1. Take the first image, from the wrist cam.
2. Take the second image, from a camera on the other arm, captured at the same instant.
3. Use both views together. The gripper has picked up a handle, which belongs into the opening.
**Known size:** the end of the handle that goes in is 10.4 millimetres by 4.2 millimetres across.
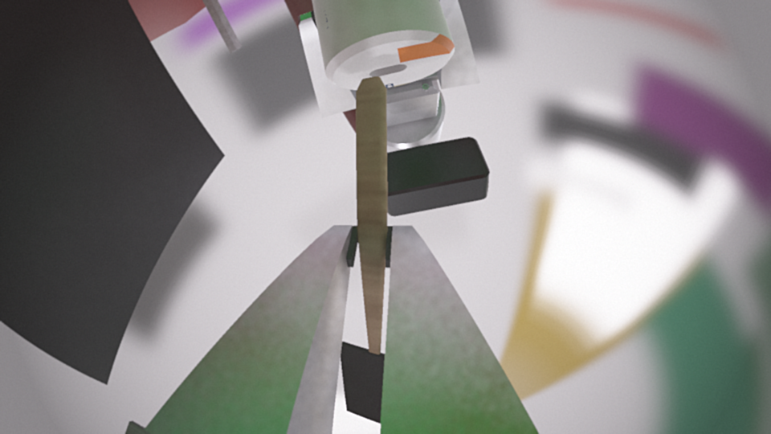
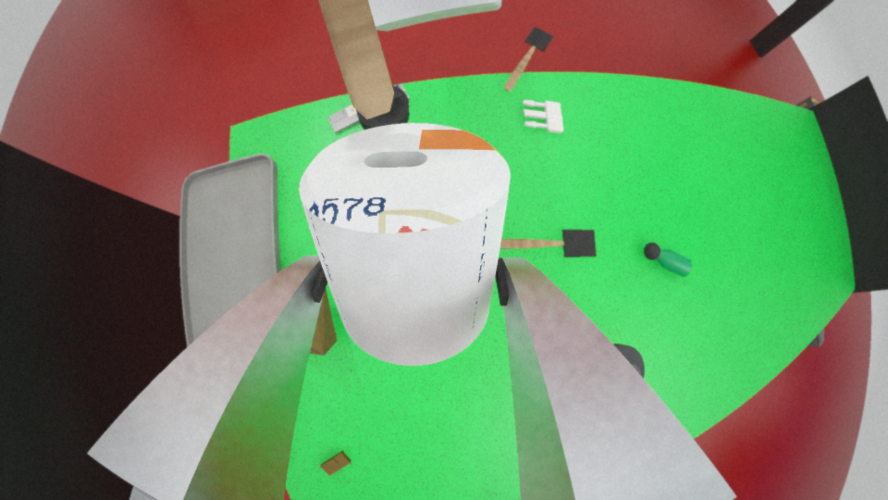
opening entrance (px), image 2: [395, 159]
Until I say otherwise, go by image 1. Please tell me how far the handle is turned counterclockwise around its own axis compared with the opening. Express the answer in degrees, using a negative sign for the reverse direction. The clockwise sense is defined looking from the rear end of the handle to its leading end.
19
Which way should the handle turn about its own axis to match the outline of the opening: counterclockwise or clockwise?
clockwise
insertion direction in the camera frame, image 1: [-0.21, -0.97, -0.12]
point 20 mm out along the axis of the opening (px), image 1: [400, 122]
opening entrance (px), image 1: [388, 70]
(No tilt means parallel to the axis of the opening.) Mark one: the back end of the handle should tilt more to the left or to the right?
right
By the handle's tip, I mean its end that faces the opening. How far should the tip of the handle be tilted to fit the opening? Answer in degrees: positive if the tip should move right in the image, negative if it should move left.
-12°
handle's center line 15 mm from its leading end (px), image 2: [360, 56]
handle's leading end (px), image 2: [378, 114]
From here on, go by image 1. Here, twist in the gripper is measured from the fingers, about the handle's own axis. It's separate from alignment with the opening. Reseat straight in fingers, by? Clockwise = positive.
+23°
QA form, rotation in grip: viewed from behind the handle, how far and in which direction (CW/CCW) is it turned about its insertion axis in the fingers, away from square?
23° CCW
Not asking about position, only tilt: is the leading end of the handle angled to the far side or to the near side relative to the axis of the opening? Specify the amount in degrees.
0 degrees
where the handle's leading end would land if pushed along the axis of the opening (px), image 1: [367, 61]
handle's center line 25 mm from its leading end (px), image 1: [371, 156]
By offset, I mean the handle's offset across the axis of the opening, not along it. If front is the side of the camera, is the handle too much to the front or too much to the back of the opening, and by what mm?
Too much to the front, 12.3 mm.
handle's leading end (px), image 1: [371, 78]
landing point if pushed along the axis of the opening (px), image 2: [380, 137]
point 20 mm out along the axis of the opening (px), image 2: [389, 68]
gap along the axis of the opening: 6.2 mm
